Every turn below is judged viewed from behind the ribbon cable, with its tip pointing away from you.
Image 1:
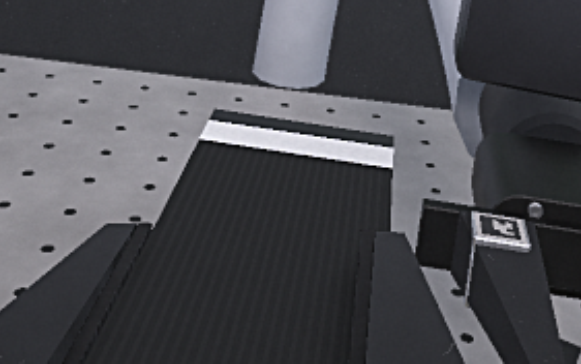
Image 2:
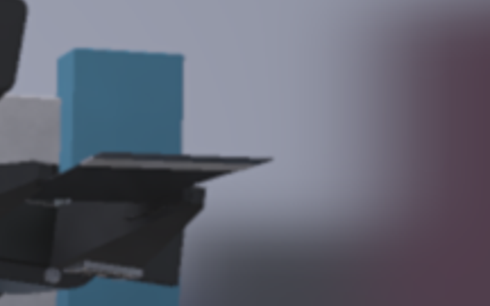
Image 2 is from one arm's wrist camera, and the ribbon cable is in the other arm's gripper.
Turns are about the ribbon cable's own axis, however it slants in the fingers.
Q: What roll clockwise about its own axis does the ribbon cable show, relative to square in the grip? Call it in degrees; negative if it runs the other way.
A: 7
